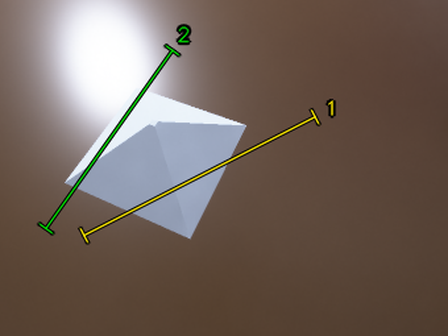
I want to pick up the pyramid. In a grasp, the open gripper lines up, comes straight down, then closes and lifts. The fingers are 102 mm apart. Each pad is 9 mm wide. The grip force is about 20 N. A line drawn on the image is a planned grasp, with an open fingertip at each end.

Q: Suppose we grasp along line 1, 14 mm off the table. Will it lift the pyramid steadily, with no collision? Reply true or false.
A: false
